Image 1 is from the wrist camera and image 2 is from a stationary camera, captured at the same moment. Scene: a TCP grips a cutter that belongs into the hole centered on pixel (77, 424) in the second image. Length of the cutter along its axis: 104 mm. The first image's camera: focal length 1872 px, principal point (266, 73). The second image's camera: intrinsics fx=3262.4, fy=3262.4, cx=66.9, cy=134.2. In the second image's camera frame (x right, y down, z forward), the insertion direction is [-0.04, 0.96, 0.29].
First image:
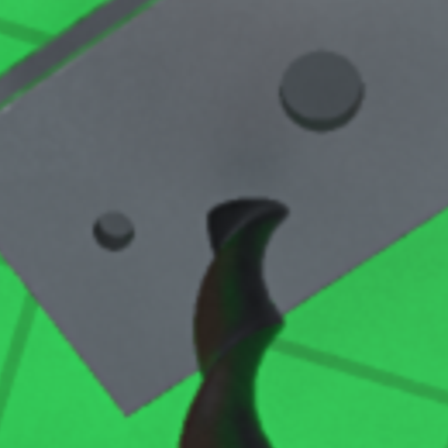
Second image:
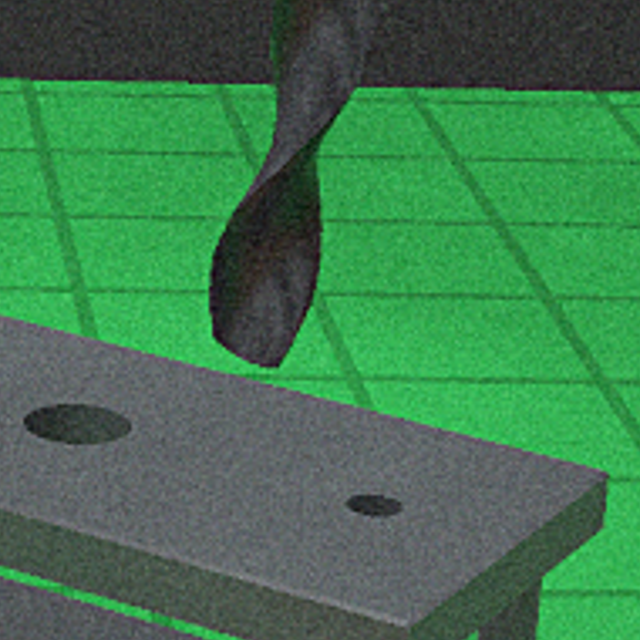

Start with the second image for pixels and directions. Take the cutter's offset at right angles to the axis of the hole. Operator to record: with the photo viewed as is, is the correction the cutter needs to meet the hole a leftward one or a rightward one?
Leftward
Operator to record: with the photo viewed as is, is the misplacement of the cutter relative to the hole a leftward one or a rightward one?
Rightward
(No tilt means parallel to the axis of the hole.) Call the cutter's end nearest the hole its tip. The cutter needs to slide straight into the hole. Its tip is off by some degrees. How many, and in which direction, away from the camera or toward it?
4 degrees, toward the camera.
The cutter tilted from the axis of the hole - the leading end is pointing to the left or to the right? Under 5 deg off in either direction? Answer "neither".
left
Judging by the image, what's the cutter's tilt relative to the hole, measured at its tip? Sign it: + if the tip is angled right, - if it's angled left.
-10°
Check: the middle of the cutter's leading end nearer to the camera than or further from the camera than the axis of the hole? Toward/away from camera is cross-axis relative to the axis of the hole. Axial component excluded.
nearer
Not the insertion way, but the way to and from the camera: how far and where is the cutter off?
2.2 mm too close to the camera
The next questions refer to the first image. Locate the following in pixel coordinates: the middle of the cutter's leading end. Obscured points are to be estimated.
(248, 214)
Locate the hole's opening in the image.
(321, 91)
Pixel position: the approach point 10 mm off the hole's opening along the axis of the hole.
(323, 115)
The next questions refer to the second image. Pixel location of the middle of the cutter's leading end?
(245, 349)
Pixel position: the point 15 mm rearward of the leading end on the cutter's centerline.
(287, 179)
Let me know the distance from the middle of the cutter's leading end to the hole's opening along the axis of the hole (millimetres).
8.3
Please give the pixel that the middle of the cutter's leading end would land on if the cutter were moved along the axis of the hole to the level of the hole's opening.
(239, 443)
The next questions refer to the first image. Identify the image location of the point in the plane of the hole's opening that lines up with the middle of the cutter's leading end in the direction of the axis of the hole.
(249, 191)
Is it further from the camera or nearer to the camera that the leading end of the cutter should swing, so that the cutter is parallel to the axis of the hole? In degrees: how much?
10 deg further
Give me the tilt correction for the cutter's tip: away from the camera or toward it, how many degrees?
Away from the camera, 10°
